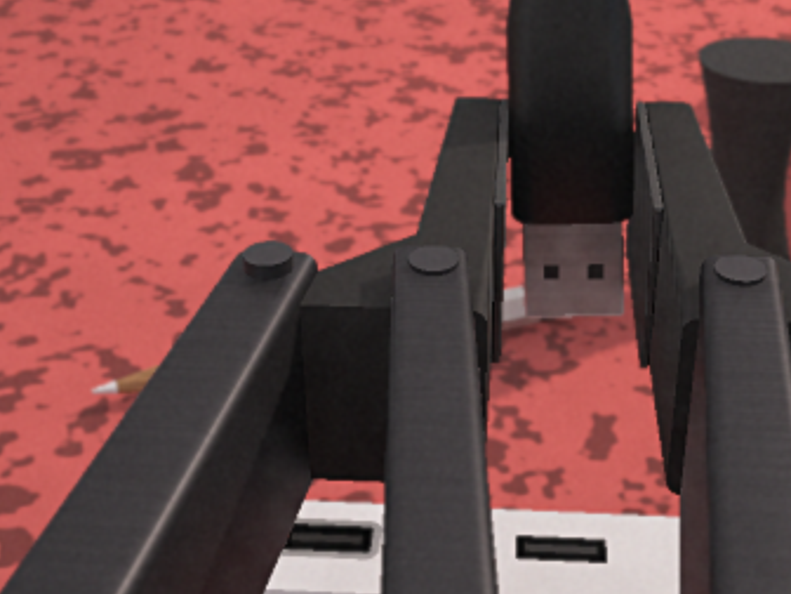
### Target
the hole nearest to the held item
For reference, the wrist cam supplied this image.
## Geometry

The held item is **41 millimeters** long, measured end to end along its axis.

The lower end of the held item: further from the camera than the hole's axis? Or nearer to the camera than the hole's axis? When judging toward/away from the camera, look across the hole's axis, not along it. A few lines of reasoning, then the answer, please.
Tip at (573, 311), hole at (561, 549)
Gap along the axis ≈ 35.8 mm
Pushed straight in, it lands at (561, 533)
Its miss has a component of 15.5 px further from the camera
Scale that way ≈ 5.09 px/mm
Offset = 15.5 / 5.09 = 3.0 mm
Final answer: further
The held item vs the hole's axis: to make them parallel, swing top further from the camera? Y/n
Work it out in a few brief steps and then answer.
If it were straight, the held item would be seen about 58° from end-on
It's seen about 72° from end-on
Its top leans 72 - 58 = 14° further from the camera, so its tip points nearer to the camera
Final answer: no
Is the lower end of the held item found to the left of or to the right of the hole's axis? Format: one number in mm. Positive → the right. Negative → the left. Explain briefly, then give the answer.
Tip at (573, 311), hole at (561, 549)
Gap along the axis ≈ 35.8 mm
Pushed straight in, it lands at (561, 533)
Its miss has a component of 0.9 px to the left
Scale that way ≈ 7.45 px/mm
Offset = 0.9 / 7.45 = 0.1 mm
Final answer: -0.1
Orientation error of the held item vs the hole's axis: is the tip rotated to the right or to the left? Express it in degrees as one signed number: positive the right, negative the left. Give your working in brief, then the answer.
Tip at (573, 311)
30 mm back along its center line: (569, 68)
If it were straight, that would be at (586, 84)
The difference has a component of 17.9 px to the left
At about 8.76 px/mm, that's 17.9 / 8.76 = 2.0 mm
Its top leans asin(2.0 / 30) = 4° that way, so its tip points to the right
Final answer: 4
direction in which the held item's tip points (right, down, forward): [0.04, 0.97, 0.25]
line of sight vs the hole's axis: 48°
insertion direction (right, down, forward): [0.00, 0.88, 0.48]
